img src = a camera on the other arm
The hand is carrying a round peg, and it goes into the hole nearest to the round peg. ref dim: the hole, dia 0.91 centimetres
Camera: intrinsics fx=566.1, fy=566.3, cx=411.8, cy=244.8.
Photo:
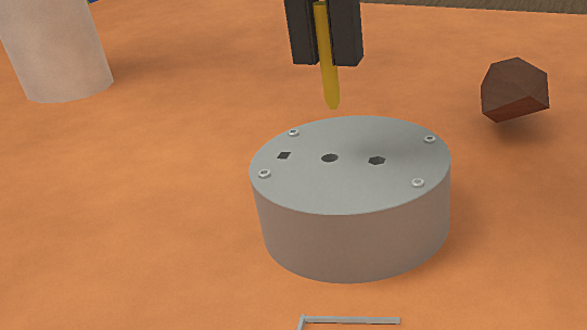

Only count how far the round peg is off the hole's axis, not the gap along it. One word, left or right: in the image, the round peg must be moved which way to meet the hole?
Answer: left
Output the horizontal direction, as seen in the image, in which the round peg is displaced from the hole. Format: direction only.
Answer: right
